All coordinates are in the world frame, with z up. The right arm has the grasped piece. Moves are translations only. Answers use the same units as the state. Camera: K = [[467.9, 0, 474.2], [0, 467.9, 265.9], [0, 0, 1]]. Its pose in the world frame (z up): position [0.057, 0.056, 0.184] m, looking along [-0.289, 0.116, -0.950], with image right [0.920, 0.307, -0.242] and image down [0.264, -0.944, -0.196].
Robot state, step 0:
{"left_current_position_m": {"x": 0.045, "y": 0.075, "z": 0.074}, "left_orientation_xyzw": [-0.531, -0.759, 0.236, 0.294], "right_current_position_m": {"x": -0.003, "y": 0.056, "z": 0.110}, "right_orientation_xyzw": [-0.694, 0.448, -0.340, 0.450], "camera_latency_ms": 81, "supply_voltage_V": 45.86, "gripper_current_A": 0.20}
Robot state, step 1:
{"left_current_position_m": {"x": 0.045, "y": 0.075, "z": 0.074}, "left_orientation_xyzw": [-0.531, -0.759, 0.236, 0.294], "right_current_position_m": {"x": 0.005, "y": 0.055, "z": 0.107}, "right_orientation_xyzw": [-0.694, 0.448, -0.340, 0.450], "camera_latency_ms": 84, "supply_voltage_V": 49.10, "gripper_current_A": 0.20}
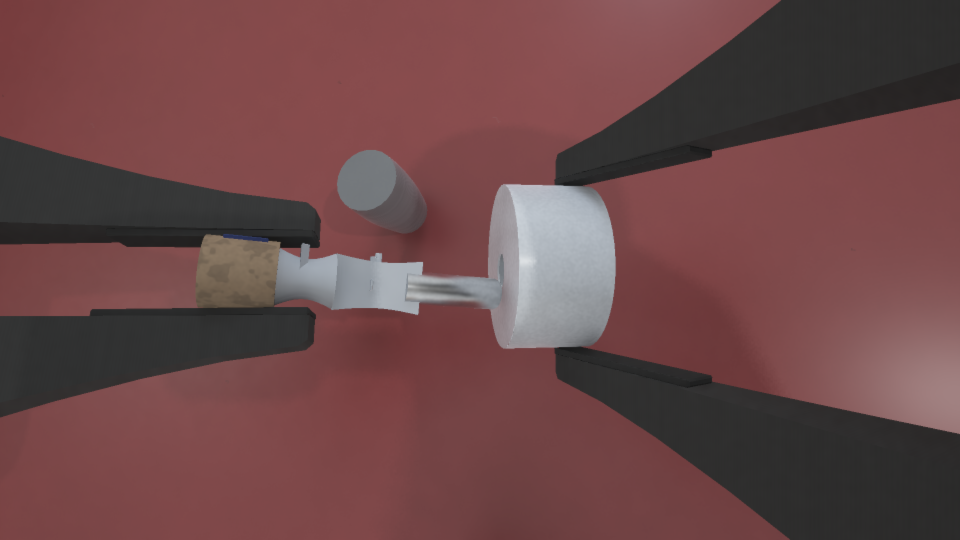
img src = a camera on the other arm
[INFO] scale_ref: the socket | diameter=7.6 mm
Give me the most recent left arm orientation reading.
[-0.531, -0.759, 0.236, 0.294]
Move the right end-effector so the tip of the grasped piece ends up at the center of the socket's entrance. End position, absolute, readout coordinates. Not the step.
{"x": 0.003, "y": 0.061, "z": 0.102}
